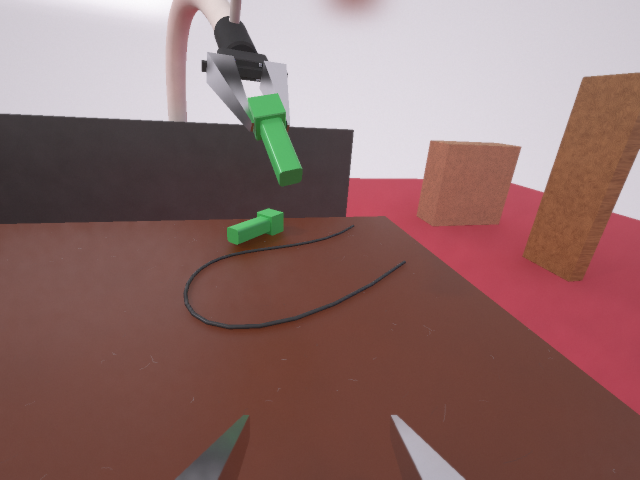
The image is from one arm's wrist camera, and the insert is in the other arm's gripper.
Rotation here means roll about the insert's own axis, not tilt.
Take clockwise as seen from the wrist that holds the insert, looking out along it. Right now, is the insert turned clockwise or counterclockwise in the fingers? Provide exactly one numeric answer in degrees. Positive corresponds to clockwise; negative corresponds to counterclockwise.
14
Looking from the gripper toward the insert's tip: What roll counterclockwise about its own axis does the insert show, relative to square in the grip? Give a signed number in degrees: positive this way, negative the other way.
-14
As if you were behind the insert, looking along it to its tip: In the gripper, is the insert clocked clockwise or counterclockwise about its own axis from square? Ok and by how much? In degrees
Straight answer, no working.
14° clockwise
